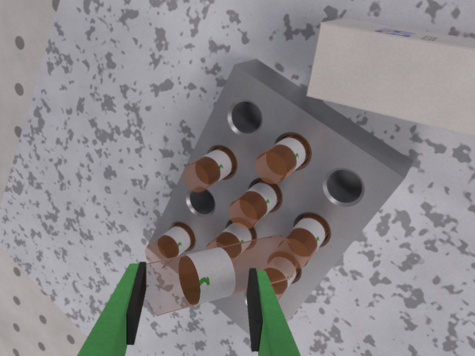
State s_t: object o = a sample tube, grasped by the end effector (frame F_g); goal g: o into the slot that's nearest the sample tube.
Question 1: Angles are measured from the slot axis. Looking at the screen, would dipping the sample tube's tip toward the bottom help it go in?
No
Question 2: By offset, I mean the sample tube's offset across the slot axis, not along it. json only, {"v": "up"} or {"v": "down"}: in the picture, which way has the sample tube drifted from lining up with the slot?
{"v": "up"}
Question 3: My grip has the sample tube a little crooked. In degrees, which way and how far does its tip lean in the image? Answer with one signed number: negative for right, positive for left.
-31°
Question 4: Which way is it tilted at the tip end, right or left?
right
